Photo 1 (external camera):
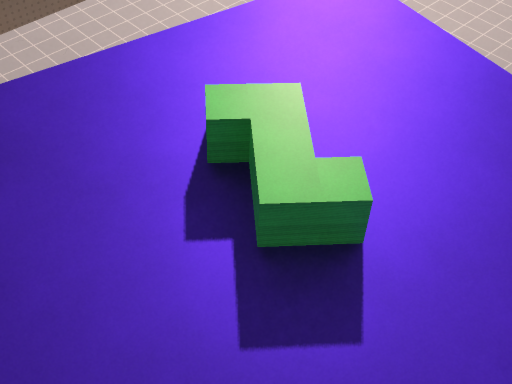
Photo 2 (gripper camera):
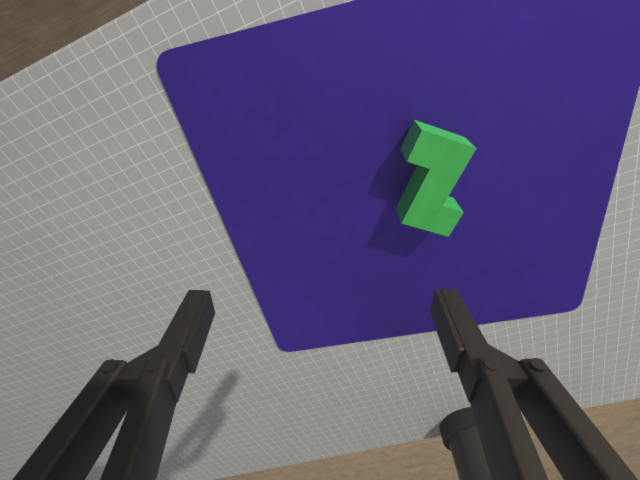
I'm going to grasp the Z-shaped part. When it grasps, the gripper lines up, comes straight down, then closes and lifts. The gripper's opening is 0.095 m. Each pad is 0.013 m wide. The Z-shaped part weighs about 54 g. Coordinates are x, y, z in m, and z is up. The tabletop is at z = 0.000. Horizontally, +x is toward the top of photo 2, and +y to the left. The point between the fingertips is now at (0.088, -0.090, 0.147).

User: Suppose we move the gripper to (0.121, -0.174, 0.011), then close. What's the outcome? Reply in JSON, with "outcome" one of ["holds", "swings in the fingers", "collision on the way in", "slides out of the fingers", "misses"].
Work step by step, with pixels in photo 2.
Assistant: Open fingertips: (374, 129) and (510, 128)
Their height above the table: 0.011 m
Way in: clear.
The fingers overlap it by 0.013 m from their tips.
They meet a corner or a slope.
That's too steep for friction to hold.
Answer: {"outcome": "slides out of the fingers"}
